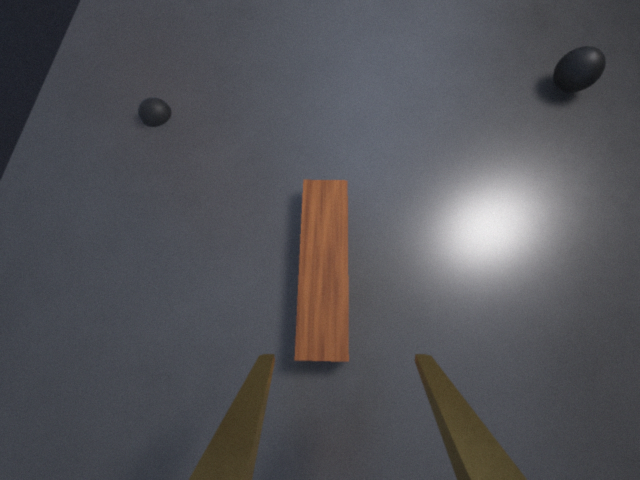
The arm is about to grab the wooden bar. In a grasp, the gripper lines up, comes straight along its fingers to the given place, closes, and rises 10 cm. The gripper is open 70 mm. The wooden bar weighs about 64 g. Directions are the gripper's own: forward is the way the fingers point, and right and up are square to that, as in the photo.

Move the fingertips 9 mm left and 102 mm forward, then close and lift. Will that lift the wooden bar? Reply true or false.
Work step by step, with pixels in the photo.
Open fingertips: [282, 268] and [369, 268]
Their height above the table: 10 mm
Way in: clear.
The fingers overlap it by 13 mm from their tips.
Width at the pads: 38 mm
Once gripped, the pads press on it head-on.
Weight: about 64 g
Center of mass: [323, 264]
The pads can hold that.
Answer: true
